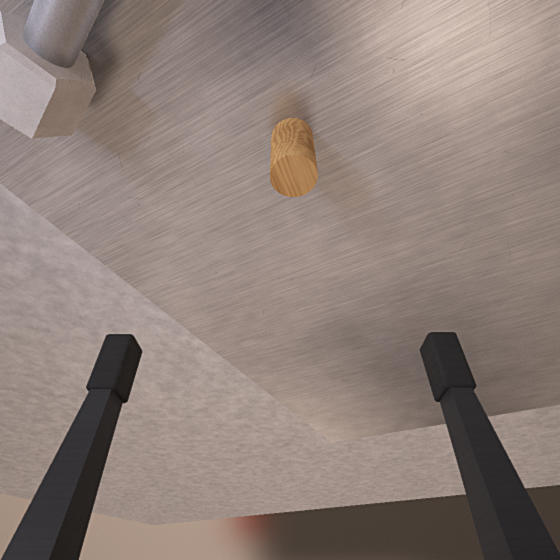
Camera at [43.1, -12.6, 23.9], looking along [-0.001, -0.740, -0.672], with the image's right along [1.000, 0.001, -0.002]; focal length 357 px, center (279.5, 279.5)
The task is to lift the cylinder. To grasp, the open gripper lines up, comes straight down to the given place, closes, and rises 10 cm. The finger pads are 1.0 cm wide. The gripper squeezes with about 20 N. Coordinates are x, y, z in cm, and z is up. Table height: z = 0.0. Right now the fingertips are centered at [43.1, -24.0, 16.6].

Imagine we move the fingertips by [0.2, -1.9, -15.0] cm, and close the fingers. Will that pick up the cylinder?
No

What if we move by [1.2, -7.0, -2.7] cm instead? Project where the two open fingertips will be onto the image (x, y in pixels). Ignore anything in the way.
[208, 369] and [395, 368]

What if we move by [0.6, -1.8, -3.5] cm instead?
[182, 301] and [405, 299]

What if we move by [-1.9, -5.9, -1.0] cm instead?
[140, 388] and [346, 388]

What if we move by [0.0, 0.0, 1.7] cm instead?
[125, 384] and [436, 383]

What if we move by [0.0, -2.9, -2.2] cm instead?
[169, 335] and [392, 334]

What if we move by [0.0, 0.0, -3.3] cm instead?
[159, 278] and [402, 276]

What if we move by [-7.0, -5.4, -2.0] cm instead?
[44, 366] and [246, 365]

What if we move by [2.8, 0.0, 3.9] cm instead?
[197, 455] and [553, 455]
